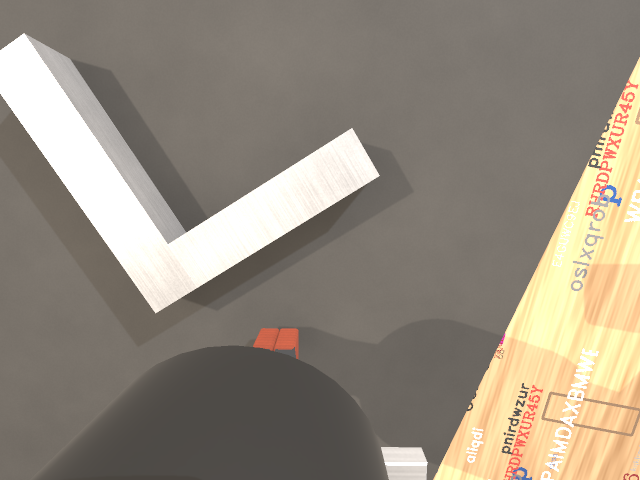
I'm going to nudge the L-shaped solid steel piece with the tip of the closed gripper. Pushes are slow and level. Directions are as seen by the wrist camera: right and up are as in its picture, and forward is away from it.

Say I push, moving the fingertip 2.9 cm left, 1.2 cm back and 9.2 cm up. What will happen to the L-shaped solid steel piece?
It slides, and turns counterclockwise by about 20° (seen from above).

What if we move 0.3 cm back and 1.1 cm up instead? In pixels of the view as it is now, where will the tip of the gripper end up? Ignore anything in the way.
(278, 324)
